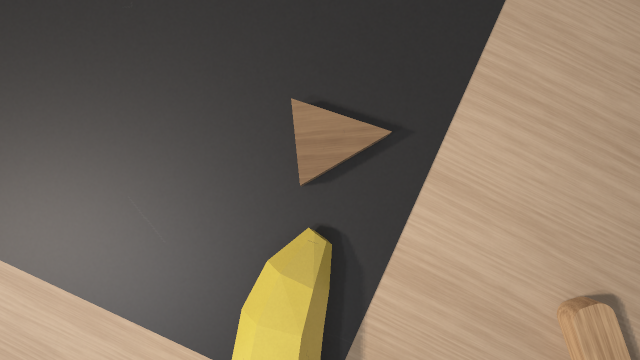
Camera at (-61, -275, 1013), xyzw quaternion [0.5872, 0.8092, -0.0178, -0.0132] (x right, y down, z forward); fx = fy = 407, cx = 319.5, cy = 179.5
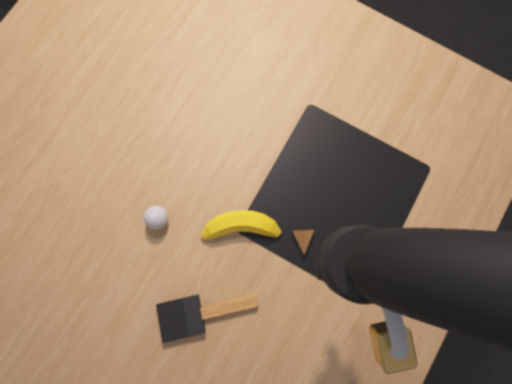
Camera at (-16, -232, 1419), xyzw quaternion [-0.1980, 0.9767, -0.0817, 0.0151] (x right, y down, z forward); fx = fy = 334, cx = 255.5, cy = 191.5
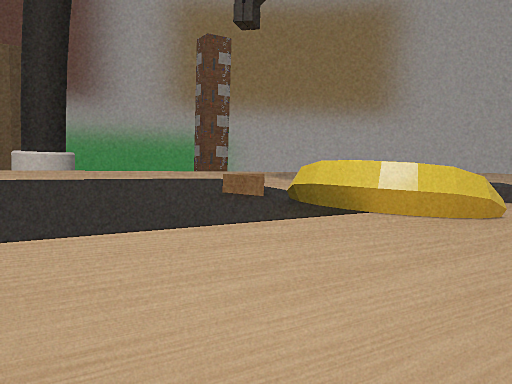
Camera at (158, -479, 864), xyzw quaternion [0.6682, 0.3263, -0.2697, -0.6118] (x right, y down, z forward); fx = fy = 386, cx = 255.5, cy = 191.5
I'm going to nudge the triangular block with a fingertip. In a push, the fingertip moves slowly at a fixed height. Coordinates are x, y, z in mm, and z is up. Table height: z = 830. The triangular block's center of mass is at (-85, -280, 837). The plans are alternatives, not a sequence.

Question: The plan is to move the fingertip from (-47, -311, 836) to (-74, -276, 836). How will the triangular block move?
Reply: It slides, and turns counterclockwise by about 45° (seen from above).

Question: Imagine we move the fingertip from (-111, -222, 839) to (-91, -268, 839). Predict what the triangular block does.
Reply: It slides along with almost no turn.

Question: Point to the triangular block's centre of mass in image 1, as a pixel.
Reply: (327, 140)
